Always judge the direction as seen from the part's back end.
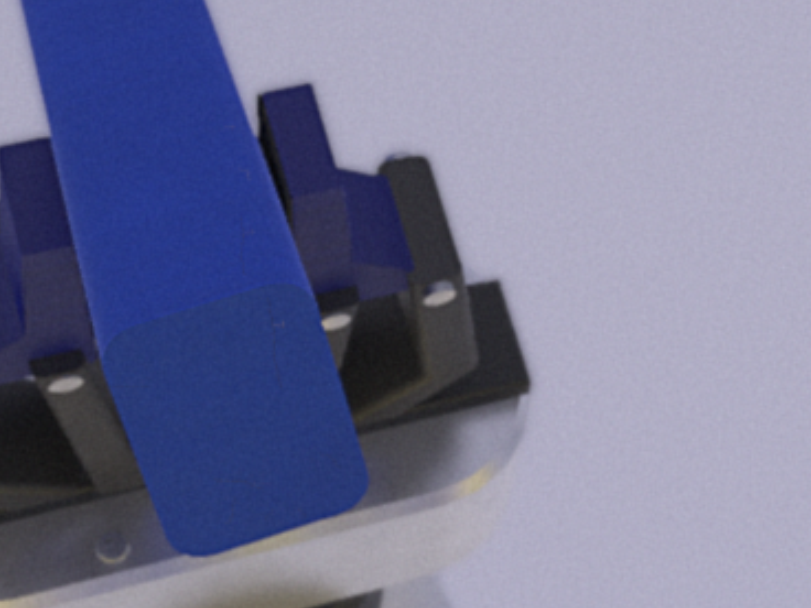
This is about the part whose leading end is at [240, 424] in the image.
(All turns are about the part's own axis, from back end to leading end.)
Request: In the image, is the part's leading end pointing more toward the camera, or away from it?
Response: Toward
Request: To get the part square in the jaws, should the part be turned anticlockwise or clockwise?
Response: Anticlockwise
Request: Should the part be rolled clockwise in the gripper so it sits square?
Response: No
